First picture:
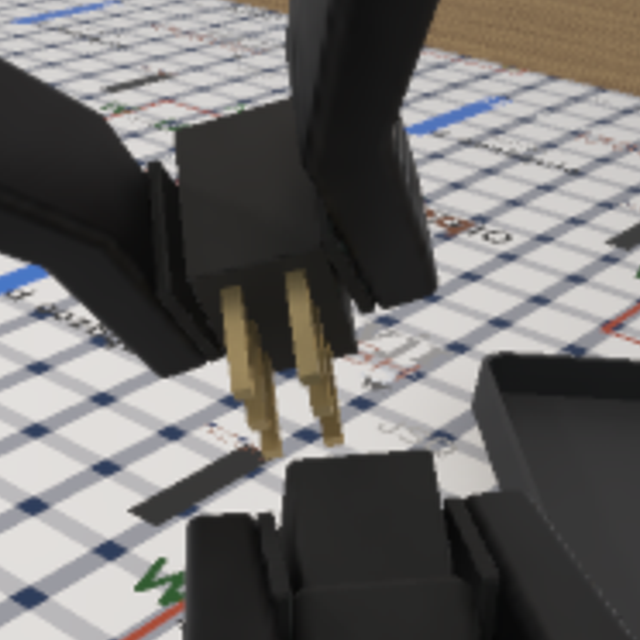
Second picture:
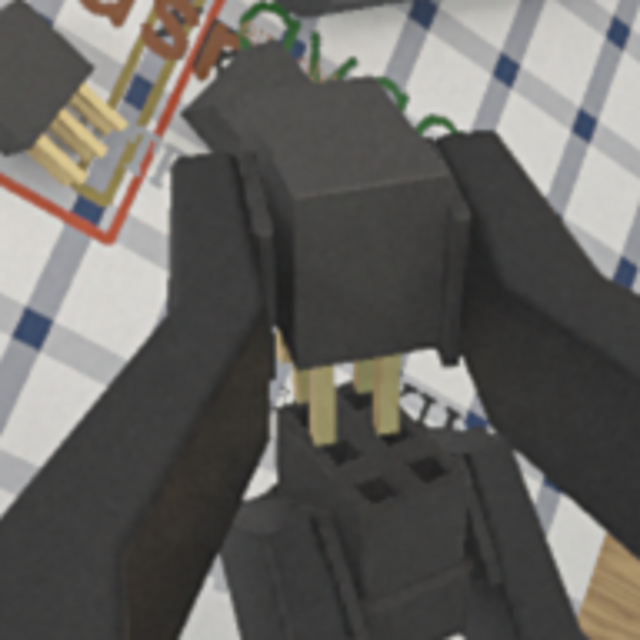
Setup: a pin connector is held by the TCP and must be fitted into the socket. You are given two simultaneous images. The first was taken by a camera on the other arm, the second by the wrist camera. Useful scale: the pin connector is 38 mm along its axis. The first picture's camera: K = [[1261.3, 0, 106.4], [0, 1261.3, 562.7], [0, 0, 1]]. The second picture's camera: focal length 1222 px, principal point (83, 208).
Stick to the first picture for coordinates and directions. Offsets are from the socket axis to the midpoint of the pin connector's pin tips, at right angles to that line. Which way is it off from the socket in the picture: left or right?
Left
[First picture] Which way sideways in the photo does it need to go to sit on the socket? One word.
right
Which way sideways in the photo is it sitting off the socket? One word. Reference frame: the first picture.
left
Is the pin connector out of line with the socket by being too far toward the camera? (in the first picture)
Yes
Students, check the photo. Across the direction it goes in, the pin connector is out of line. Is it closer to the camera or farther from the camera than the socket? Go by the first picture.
Closer
